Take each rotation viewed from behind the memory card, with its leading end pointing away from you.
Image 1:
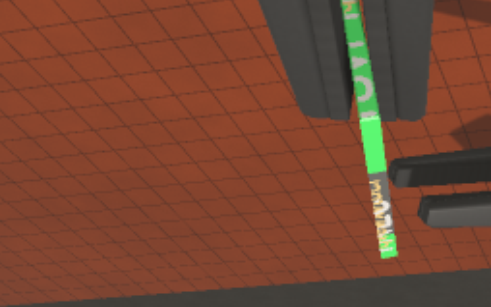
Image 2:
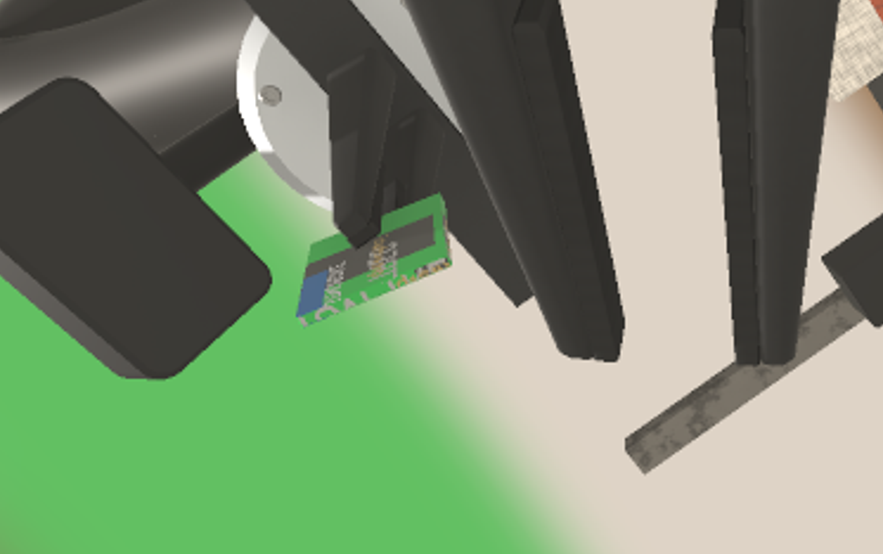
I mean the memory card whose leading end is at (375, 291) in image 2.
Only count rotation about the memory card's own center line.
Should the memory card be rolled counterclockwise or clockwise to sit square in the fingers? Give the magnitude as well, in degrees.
clockwise, 13.6°
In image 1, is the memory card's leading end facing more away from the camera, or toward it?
away
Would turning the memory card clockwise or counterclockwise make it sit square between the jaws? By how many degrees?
clockwise, 13.6°
